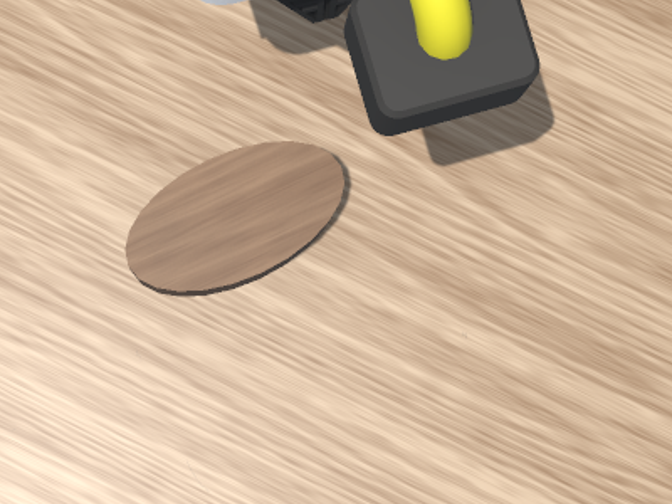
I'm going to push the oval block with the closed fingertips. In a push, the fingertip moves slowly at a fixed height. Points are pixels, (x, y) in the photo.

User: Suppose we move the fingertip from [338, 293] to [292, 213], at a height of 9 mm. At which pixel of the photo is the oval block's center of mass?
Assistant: [234, 220]

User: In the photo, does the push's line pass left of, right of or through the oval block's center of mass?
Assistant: Right of it

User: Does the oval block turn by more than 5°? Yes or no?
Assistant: Yes
